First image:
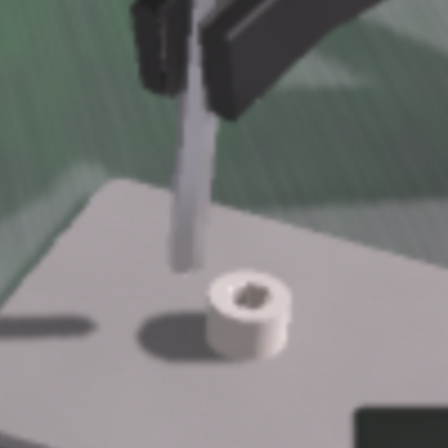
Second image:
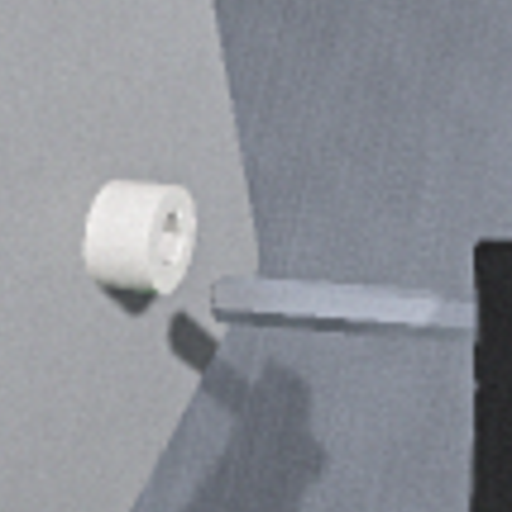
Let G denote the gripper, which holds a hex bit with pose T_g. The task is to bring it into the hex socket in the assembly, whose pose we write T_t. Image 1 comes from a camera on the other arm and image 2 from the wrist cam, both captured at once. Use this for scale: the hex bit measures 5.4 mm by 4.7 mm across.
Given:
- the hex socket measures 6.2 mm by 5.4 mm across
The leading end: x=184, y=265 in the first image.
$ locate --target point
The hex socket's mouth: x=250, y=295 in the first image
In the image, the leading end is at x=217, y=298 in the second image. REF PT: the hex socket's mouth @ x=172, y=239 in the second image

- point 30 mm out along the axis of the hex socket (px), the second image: x=433, y=267
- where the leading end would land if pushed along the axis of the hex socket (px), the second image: x=192, y=295
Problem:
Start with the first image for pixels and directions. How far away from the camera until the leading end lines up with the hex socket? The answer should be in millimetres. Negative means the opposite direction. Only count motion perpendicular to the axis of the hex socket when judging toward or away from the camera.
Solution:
-1.5
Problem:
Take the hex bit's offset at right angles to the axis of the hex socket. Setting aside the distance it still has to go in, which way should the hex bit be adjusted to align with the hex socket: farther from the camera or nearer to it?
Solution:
Nearer
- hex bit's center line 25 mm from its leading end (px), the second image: x=429, y=314
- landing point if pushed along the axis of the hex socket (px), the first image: x=183, y=283
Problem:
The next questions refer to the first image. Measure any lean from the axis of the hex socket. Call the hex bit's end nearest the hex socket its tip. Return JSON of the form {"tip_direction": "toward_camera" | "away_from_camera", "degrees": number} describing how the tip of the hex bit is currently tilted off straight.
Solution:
{"tip_direction": "away_from_camera", "degrees": 2}
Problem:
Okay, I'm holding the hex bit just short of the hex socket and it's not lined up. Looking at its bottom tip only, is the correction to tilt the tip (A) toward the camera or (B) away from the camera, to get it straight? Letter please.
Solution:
A
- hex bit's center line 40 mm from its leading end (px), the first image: x=205, y=27
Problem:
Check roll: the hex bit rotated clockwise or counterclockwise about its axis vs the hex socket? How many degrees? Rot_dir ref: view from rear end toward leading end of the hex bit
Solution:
Unclear from this view: probably between 6° counterclockwise and 35° counterclockwise. I'd look again from closer, or from another side.
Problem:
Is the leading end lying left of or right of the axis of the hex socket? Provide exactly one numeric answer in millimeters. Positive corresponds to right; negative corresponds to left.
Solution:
-9.8
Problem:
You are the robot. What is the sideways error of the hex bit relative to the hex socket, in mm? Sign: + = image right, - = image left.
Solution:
-9.8 mm
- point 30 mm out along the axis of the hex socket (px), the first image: x=269, y=119
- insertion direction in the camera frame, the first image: [-0.11, 0.82, 0.56]
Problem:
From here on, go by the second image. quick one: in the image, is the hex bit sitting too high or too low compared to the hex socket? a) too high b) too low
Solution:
b
